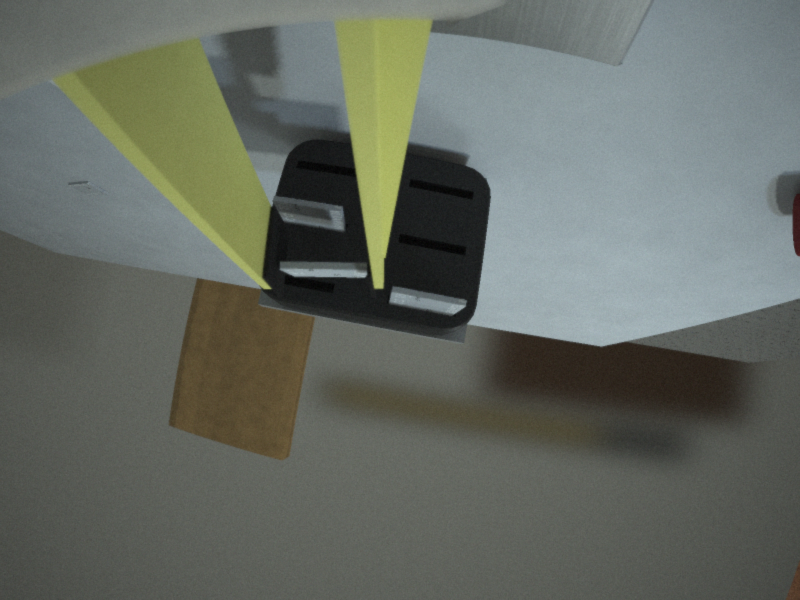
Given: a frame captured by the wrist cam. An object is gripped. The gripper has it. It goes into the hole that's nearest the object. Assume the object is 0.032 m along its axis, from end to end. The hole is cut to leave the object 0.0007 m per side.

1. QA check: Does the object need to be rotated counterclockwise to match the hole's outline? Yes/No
No
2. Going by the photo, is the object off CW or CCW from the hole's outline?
It's off 10° CCW.
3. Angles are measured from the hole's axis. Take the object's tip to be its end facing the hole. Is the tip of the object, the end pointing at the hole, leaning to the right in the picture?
No
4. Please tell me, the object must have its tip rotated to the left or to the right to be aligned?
To the right.
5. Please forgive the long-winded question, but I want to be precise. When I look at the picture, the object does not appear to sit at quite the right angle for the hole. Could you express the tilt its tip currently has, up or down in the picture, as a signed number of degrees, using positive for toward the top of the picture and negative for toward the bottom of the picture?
+9°
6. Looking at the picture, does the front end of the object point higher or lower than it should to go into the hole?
higher
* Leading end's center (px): [329, 273]
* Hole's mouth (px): [300, 282]
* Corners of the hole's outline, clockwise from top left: [268, 271], [335, 283], [333, 293], [266, 280]
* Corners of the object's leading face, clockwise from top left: [294, 270], [364, 271], [364, 277], [294, 276]
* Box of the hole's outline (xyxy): [266, 271, 335, 293]
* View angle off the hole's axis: 15°
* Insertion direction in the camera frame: [-0.05, 0.15, 0.99]
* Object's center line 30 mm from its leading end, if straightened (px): [318, 249]
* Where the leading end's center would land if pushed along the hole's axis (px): [332, 280]
